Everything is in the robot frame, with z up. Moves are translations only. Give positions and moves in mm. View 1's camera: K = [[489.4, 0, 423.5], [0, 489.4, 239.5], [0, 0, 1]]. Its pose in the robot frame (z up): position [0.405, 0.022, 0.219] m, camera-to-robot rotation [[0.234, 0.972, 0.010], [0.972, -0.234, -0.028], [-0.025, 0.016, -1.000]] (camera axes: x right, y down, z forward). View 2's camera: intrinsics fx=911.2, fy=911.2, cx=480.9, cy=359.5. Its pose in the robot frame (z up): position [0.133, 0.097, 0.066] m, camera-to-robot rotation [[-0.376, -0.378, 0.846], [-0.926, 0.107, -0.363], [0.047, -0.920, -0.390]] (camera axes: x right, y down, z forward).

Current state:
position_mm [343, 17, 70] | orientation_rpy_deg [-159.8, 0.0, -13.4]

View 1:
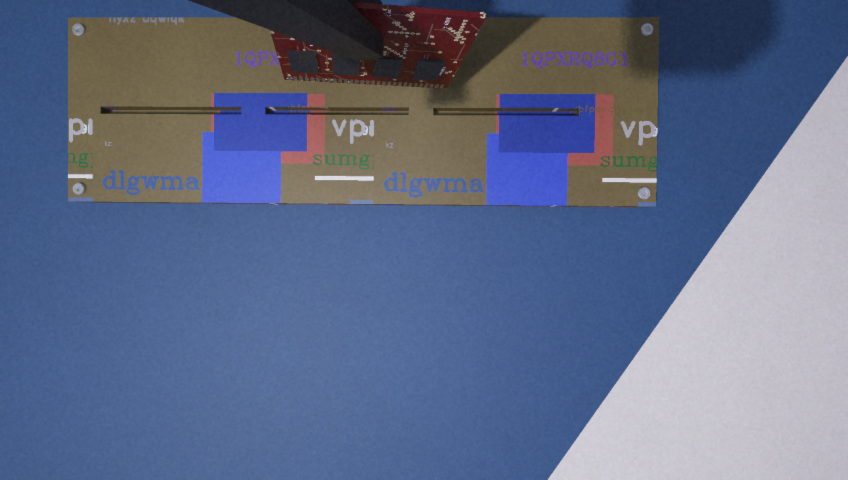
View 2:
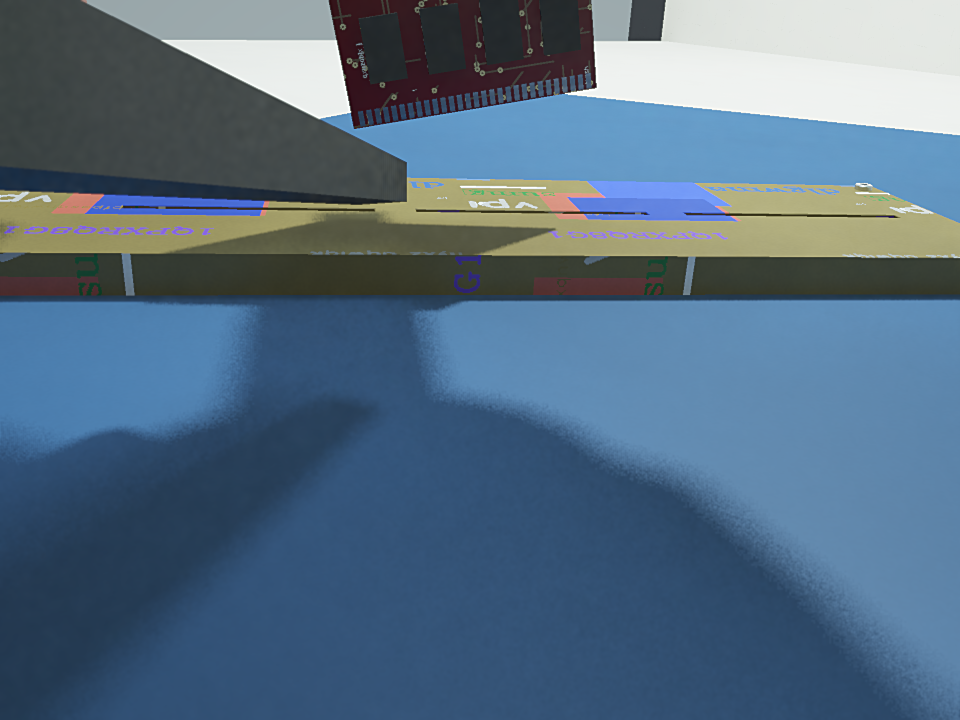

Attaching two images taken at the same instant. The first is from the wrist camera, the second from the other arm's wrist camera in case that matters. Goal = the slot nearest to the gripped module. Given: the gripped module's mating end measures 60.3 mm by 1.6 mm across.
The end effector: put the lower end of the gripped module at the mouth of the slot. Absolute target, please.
[343, -1, 43]

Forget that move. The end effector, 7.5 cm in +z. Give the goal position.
[343, 17, 145]
